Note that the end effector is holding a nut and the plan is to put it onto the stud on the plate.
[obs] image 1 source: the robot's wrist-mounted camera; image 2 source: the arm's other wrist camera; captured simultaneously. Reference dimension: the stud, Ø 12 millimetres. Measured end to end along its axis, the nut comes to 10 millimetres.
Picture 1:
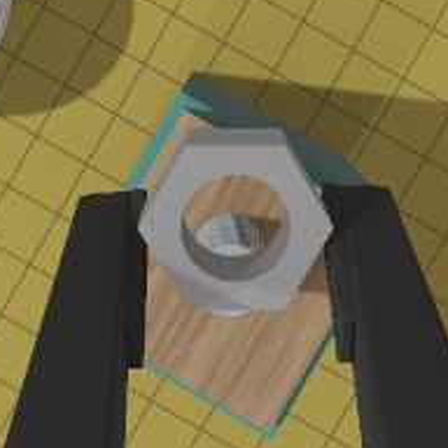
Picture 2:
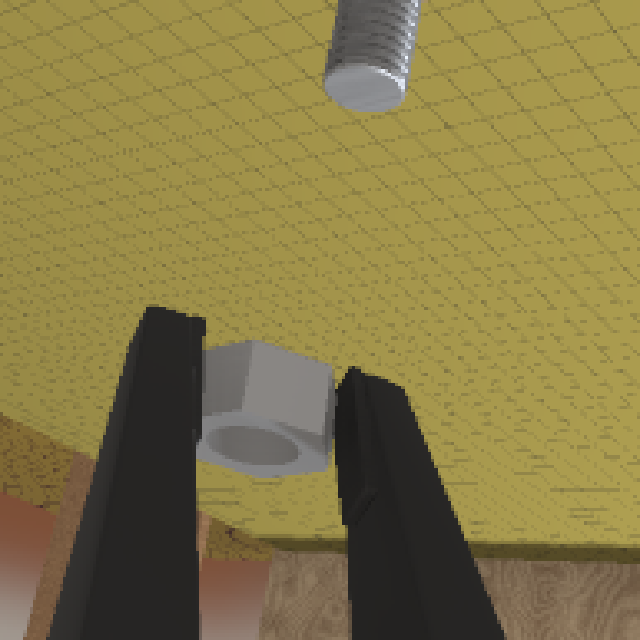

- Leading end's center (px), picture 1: [234, 205]
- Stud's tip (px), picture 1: [230, 280]
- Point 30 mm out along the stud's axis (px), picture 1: [232, 326]
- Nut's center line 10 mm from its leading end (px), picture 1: [235, 228]
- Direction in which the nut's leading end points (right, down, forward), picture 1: [0.00, -0.13, 0.99]
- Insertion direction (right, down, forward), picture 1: [0.01, -0.01, 1.00]
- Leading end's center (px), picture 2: [264, 376]
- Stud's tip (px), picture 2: [363, 90]
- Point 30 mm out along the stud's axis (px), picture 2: [327, 285]
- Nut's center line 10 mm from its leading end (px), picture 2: [252, 445]
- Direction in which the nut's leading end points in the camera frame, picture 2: [0.16, -0.82, 0.55]
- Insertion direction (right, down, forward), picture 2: [0.20, -0.87, 0.45]
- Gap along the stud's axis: 38.3 mm
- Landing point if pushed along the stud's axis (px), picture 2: [313, 139]
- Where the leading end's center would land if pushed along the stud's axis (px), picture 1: [231, 170]
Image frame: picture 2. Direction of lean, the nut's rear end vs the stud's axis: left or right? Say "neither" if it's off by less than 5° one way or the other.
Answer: neither
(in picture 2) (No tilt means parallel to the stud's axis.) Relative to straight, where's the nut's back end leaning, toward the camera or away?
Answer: It's leaning toward the camera.
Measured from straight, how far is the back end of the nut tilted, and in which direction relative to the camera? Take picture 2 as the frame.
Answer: 6°, toward the camera
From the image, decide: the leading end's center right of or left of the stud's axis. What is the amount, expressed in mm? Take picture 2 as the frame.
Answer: 5.7 mm left
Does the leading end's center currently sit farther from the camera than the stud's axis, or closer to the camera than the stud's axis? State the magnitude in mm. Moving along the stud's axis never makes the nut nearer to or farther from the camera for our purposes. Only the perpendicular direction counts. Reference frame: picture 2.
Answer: 15.5 mm farther
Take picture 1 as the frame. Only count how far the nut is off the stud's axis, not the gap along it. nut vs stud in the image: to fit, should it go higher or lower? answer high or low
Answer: low
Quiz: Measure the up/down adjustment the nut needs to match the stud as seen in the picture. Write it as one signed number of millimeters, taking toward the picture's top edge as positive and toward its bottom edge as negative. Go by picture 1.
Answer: -16.5 mm
